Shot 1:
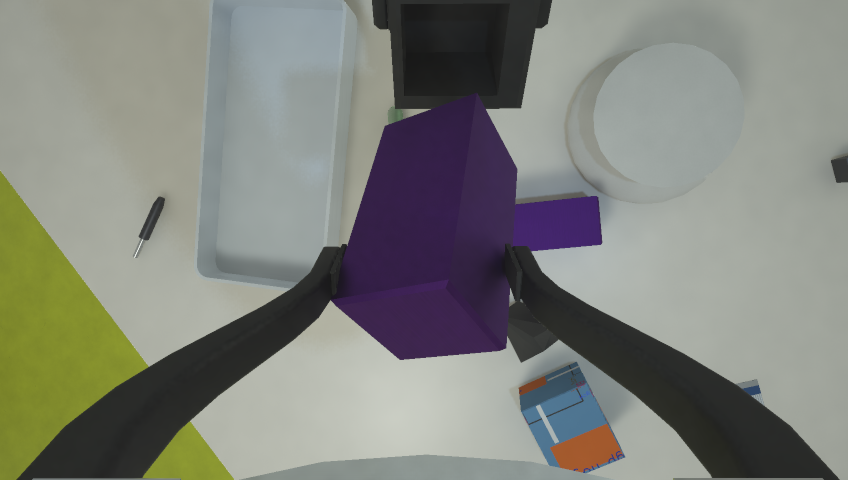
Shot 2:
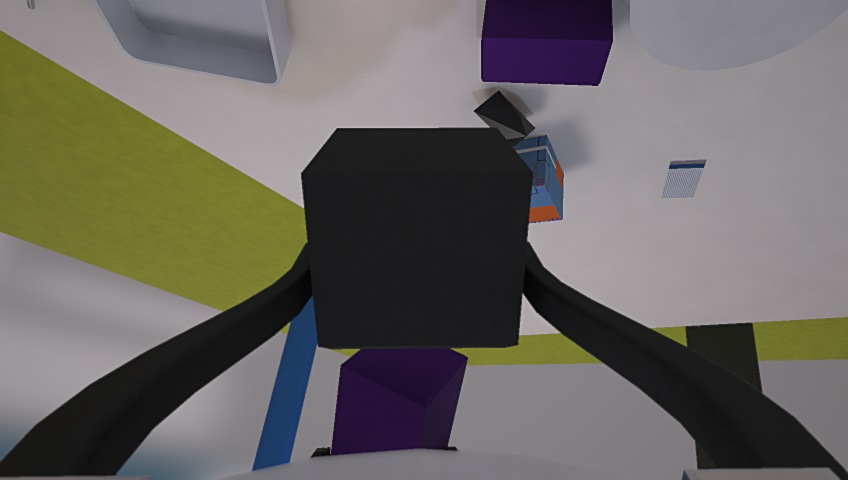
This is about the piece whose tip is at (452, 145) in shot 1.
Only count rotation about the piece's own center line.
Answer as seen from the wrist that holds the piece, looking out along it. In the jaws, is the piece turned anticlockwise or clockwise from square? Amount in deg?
anticlockwise, 29°
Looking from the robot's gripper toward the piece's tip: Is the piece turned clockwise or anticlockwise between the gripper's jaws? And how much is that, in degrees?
anticlockwise, 29°
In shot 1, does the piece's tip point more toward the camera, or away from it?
away
